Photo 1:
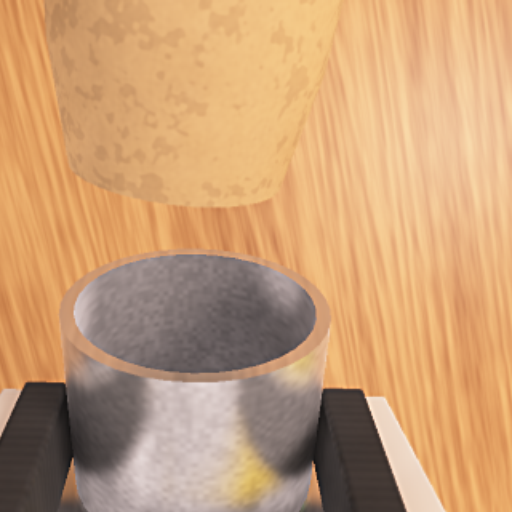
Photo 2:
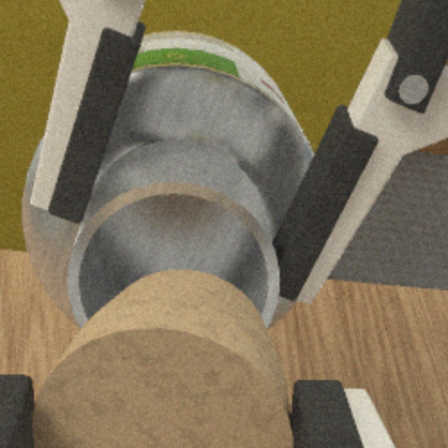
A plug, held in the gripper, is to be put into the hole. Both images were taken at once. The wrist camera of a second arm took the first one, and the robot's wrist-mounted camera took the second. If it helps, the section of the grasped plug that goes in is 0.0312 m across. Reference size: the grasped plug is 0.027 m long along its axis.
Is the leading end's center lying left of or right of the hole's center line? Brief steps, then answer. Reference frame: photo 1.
Leading end at (175, 170), hole at (195, 306)
Gap along the axis ≈ 17.5 mm
Pushed straight in, it lands at (176, 298)
Its miss has a component of 19.7 px left
Scale that way ≈ 7.5 px/mm
Offset = 19.7 / 7.5 = 2.6 mm
So: Left

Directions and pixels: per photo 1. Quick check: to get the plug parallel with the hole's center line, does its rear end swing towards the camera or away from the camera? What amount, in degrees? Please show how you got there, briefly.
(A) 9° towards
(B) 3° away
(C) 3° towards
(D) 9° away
Leading end at (175, 170)
10 mm back along its center line: (184, 84)
If it were straight, that would be at (175, 85)
The difference has a component of 1.2 px away from the camera
At about 2.19 px/mm, that's 1.2 / 2.19 = 0.5 mm
Its rear end leans asin(0.5 / 10) = 3° that way, so its leading end points towards the camera
So: C

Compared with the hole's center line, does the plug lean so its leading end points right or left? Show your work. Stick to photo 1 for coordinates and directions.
Leading end at (175, 170)
10 mm back along its center line: (184, 84)
If it were straight, that would be at (175, 85)
The difference has a component of 8.9 px right
At about 8.74 px/mm, that's 8.9 / 8.74 = 1.0 mm
Its rear end leans asin(1.0 / 10) = 6° that way, so its leading end points left
So: Left

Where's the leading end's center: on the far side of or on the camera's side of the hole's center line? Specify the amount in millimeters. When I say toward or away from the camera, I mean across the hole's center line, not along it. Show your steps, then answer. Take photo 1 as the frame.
Photo 1: leading end at (175, 170), hole at (195, 306)
Photo 2: leading end at (184, 348), hole at (173, 287)
Let g be the gap along the axis, d the offset away from photo 1's camera, and s the offset to the right in photo 1
s ≈ -2.6 mm
In photo 1 it looks 16.3 mm out along the axis: 0.88 g + 0.48 d + 0.01 s = 16.3
In photo 2 it looks 9.2 mm out along the axis: 0.38 g + 0.88 d - 0.28 s = 9.2
Solving: g = 17.4 mm, d = 2.1 mm
So: 2.1 mm to the far side
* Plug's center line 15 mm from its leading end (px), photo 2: (172, 398)
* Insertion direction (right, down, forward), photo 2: [-0.01, -0.49, 0.87]
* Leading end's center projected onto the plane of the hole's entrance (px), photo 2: (184, 302)

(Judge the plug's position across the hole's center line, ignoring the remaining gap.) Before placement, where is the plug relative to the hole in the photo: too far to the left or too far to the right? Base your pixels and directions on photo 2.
It's too far to the right.
